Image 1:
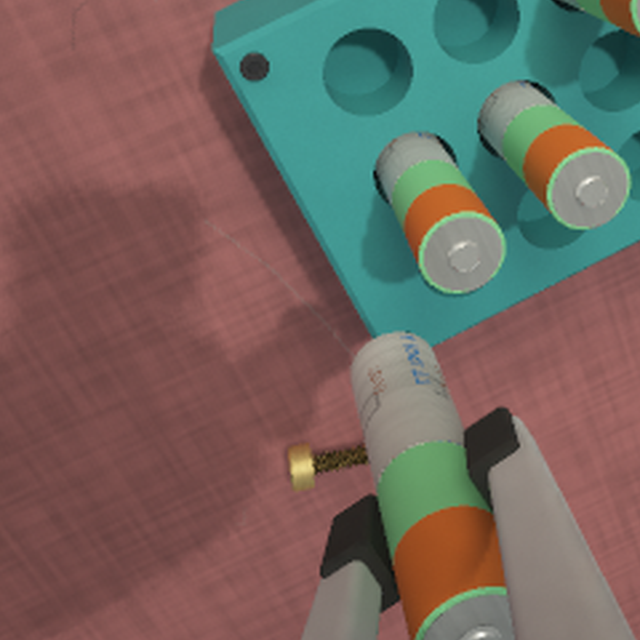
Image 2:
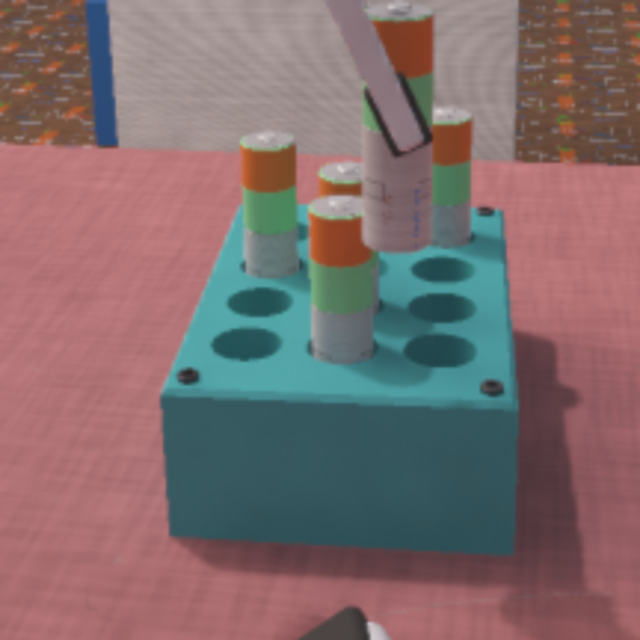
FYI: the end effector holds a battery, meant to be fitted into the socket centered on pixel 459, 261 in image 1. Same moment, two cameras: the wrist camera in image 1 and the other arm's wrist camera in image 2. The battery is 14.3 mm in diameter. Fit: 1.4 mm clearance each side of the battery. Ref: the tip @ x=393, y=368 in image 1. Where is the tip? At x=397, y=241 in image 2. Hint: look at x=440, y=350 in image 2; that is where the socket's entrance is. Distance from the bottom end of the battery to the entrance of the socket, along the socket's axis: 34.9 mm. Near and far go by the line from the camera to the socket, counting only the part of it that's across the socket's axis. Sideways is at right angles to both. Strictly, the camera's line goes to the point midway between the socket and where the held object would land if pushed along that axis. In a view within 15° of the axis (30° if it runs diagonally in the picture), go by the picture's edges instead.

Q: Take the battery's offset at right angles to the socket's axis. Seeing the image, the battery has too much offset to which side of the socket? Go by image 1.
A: The left
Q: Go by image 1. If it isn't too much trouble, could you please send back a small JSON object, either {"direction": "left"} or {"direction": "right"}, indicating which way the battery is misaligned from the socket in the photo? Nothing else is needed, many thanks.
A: {"direction": "left"}
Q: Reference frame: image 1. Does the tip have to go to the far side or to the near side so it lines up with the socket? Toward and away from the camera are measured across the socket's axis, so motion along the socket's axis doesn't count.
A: Far side
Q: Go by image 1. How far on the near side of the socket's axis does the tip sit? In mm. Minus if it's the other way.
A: 8.0
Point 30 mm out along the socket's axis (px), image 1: x=503, y=341
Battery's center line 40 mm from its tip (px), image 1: x=455, y=566
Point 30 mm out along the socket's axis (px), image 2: x=441, y=230
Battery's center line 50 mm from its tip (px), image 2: x=398, y=10
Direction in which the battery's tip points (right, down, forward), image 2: [0.03, 0.95, 0.32]
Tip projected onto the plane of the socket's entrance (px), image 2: x=397, y=388
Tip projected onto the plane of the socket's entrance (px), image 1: x=361, y=268
